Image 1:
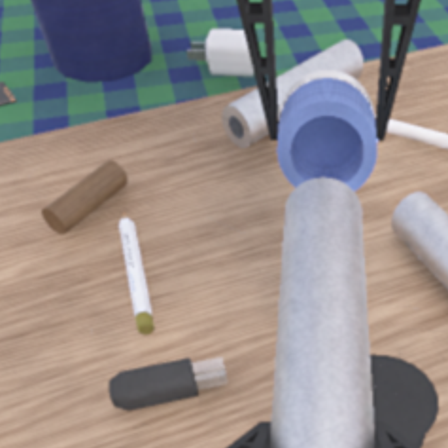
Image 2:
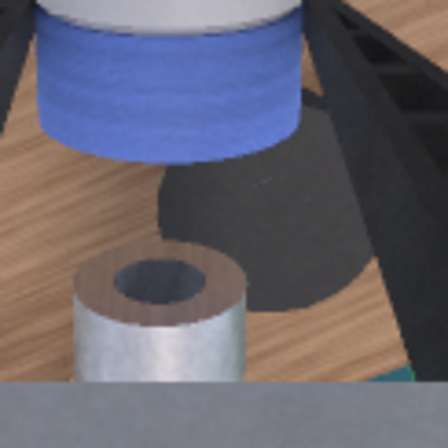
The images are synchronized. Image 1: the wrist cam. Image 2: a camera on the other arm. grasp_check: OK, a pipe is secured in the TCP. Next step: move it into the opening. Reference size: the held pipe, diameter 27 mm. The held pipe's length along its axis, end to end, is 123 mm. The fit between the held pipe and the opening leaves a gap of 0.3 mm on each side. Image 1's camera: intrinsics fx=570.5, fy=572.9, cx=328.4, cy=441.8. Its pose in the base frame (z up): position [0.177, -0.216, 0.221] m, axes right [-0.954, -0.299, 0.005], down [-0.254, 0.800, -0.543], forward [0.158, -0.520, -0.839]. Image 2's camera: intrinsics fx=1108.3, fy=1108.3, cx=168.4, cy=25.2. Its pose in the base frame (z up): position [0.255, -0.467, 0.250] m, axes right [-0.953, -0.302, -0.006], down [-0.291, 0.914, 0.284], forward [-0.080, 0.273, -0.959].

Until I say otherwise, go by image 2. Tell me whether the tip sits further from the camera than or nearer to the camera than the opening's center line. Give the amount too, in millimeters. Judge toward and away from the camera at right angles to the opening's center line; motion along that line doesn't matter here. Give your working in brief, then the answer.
Image 2: tip at (159, 280), opening at (168, 112)
Image 1: tip at (323, 213), opening at (327, 153)
Let g be the gap along the axis, d the offset away from image 2's camera, and s the offset to the right in image 2
s ≈ -1.4 mm
In image 2 it looks 26.0 mm out along the axis: 0.94 g - 0.35 d = 26.0
In image 1 it looks 18.8 mm out along the axis: 0.49 g + 0.87 d + 0.01 s = 18.8
Solving: g = 29.5 mm, d = 5.0 mm
So: Further, 5.0 mm
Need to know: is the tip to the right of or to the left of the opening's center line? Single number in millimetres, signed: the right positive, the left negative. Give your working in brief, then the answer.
Tip at (159, 280), opening at (168, 112)
Gap along the axis ≈ 29.5 mm
Pushed straight in, it lands at (159, 100)
Its miss has a component of 9.4 px to the left
Scale that way ≈ 6.87 px/mm
Offset = 9.4 / 6.87 = 1.4 mm
So: -1.4
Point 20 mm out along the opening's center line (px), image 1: (327, 185)
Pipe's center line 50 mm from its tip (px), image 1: (322, 315)
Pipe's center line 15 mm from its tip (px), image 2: (160, 365)
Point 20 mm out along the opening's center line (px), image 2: (168, 239)
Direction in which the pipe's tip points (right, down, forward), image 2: [0.00, -0.96, -0.27]
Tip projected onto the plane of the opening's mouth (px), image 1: (323, 166)
